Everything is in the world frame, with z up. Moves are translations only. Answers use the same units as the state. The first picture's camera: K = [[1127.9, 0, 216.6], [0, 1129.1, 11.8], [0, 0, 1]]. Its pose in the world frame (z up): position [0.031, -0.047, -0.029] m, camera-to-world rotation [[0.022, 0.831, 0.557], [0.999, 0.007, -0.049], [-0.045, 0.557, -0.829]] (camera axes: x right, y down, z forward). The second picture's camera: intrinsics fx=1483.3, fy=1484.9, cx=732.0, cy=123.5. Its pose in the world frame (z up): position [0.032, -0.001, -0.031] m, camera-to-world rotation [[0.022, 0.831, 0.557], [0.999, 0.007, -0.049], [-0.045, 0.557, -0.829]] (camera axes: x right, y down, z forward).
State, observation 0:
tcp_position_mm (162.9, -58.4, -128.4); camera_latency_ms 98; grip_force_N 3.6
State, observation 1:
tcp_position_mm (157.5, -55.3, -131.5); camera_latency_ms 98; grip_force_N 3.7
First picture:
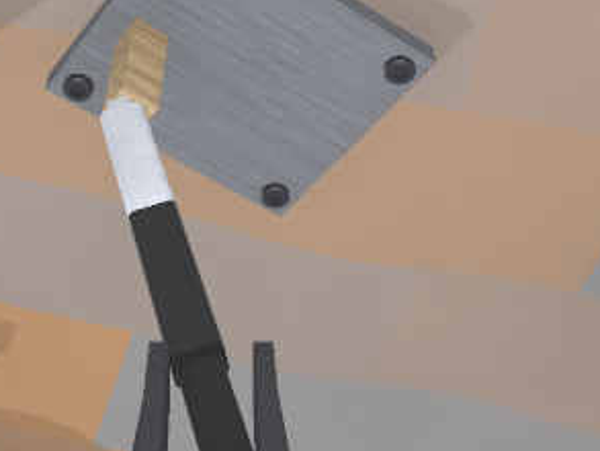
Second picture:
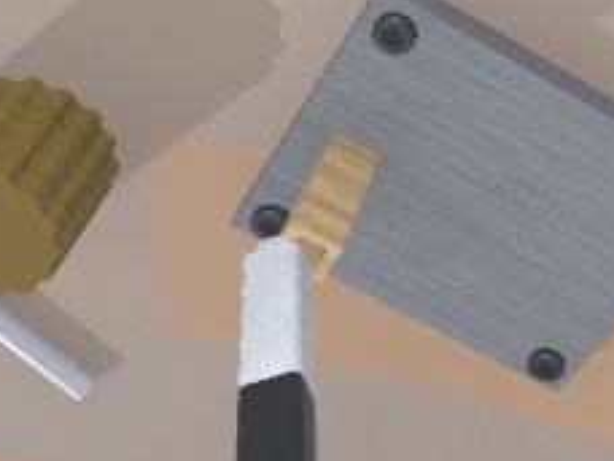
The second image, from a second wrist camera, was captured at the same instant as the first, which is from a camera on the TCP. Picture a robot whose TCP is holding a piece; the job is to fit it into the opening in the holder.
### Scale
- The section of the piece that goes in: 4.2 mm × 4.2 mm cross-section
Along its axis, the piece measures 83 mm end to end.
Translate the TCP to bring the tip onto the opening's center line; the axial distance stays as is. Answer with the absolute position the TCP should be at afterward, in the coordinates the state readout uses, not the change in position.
(164.2, -54.3, -131.5)
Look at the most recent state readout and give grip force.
3.7 N
